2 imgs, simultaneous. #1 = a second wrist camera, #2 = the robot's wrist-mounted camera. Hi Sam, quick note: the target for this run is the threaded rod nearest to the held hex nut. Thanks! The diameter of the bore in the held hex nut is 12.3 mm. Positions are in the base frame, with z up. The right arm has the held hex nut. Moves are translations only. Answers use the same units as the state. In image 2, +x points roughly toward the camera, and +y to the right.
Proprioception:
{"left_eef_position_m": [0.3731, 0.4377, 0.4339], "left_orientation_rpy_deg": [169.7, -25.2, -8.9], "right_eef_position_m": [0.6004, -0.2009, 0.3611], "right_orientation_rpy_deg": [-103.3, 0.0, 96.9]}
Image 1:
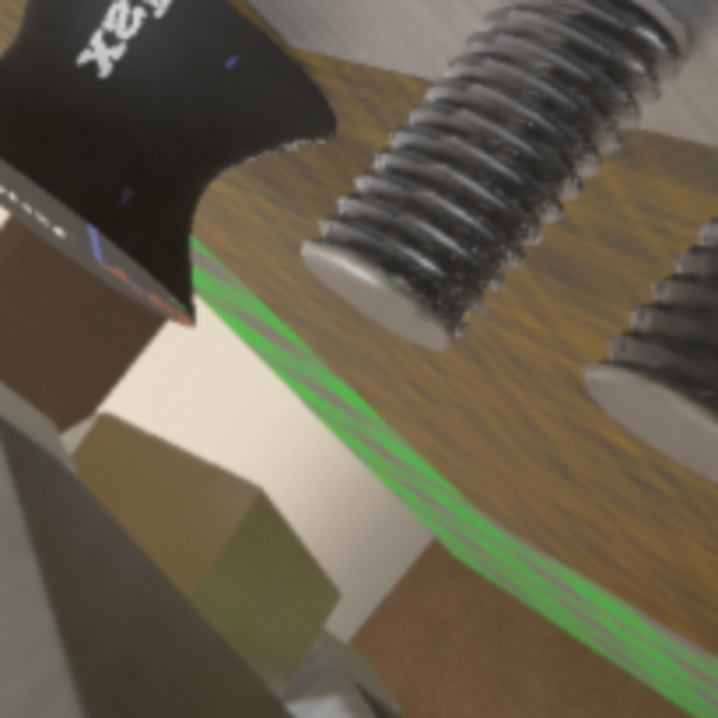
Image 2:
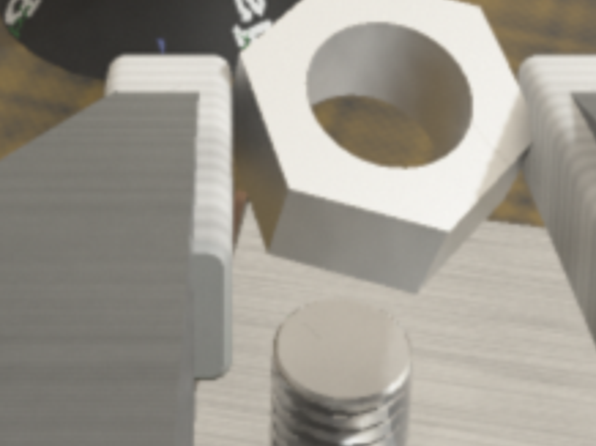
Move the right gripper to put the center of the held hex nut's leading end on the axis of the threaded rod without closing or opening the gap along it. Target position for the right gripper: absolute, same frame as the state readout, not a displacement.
[0.6008, -0.2016, 0.3611]
